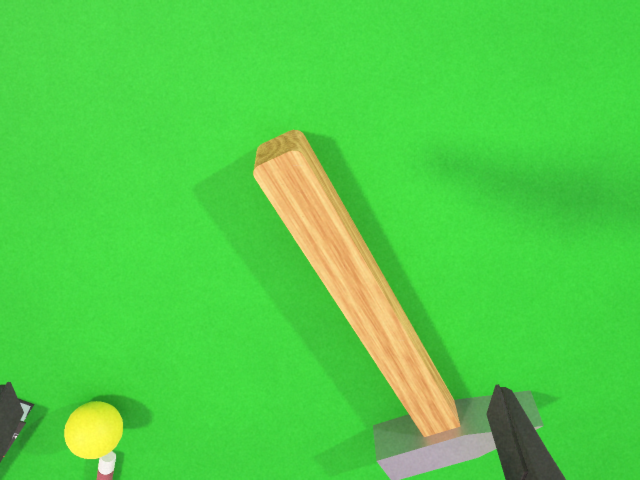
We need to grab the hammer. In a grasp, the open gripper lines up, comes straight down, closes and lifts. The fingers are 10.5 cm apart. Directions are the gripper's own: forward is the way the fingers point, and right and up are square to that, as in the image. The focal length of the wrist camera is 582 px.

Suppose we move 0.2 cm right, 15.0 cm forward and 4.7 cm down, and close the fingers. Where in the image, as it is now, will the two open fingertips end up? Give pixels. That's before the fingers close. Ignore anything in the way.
[177, 203] and [397, 206]

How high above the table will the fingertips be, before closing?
0.8 cm

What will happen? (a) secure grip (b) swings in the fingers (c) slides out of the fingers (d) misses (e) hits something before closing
b
